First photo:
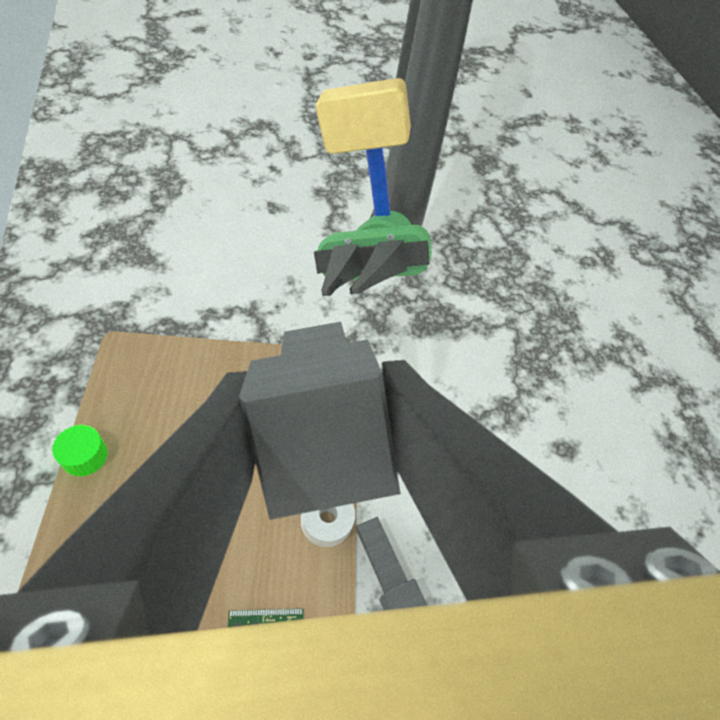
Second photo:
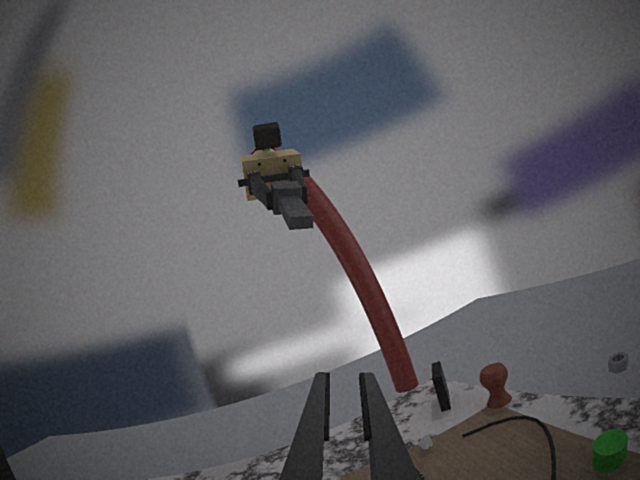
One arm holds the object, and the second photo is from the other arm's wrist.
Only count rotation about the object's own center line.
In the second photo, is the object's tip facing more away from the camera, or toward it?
toward
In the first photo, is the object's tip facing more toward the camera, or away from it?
away
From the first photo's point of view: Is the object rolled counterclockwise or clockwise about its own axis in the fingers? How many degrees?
counterclockwise, 7°
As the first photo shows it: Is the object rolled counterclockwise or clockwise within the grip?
counterclockwise
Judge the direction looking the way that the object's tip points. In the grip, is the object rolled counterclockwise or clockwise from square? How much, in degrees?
counterclockwise, 7°
